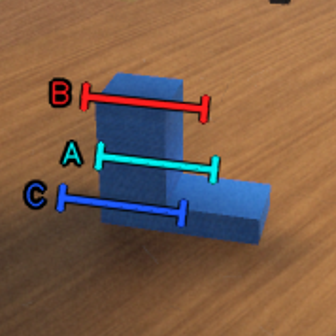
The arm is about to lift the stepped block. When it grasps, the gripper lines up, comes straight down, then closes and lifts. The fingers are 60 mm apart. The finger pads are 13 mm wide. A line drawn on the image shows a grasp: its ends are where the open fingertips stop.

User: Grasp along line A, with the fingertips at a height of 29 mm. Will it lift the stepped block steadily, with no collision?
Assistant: Yes.
